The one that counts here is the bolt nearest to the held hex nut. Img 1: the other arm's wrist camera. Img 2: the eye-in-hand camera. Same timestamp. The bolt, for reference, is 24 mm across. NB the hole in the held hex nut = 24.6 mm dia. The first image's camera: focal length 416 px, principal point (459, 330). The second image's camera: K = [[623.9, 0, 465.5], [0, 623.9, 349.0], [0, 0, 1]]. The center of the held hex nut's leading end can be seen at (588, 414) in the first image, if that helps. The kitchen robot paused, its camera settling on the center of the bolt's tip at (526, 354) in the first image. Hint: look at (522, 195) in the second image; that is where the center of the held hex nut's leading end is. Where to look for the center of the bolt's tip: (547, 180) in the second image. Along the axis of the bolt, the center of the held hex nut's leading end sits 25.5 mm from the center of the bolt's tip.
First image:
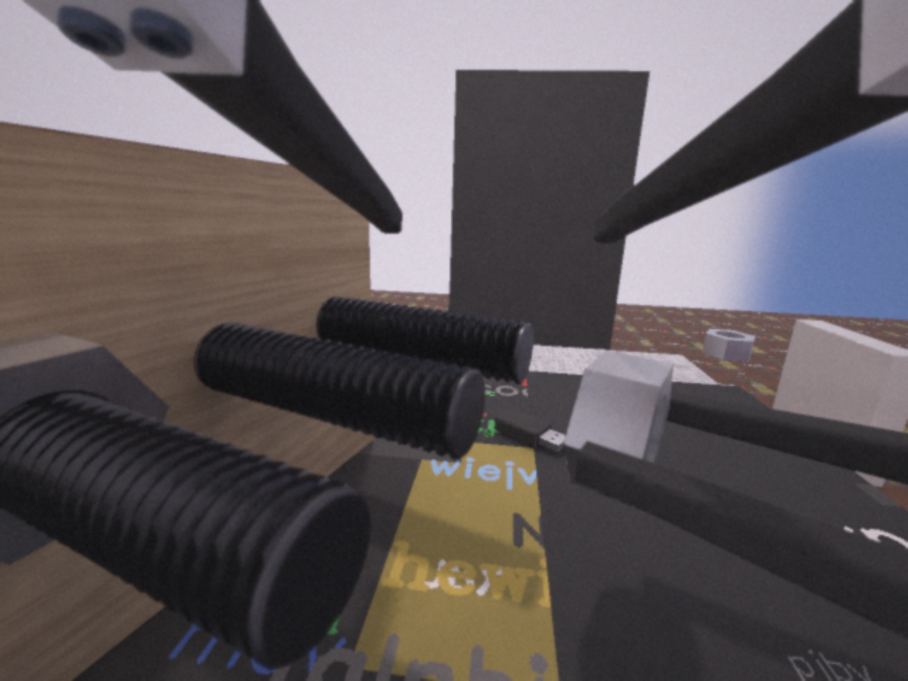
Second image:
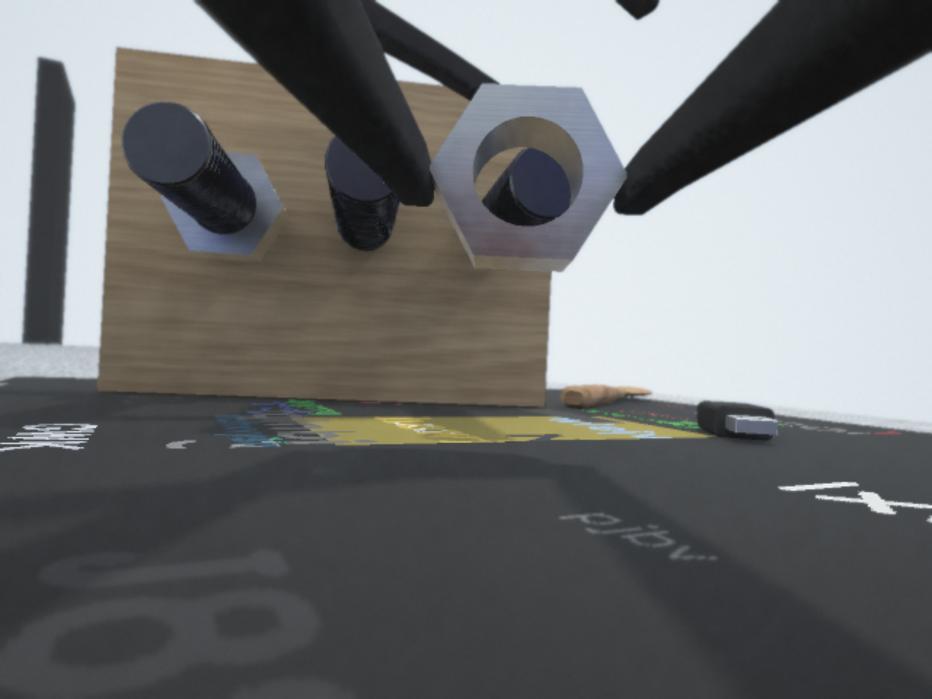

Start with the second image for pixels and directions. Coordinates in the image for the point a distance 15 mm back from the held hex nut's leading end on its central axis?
(526, 178)

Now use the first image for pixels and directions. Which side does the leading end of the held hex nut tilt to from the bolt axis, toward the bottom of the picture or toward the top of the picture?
Up

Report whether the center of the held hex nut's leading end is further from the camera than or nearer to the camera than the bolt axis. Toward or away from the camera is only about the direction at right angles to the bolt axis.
Nearer

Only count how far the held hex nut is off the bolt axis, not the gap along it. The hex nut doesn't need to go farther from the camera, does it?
Yes, it does.

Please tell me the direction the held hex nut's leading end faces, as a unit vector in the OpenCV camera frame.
[-0.82, -0.18, 0.54]

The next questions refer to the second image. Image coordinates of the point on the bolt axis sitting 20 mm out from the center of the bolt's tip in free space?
(569, 159)

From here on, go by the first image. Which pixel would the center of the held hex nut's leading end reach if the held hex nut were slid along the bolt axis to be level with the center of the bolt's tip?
(512, 398)

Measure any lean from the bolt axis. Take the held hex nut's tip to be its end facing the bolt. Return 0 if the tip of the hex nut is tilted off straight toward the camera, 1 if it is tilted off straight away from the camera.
1

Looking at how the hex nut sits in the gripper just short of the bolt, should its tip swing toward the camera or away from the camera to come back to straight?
Its tip should swing 10° toward the camera.

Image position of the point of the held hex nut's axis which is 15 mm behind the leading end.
(637, 429)

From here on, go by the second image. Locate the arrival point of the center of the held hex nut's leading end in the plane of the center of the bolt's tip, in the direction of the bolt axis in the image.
(500, 216)

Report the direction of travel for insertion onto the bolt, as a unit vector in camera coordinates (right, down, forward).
[-0.16, 0.00, 0.99]

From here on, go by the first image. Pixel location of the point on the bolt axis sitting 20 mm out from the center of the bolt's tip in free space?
(581, 363)
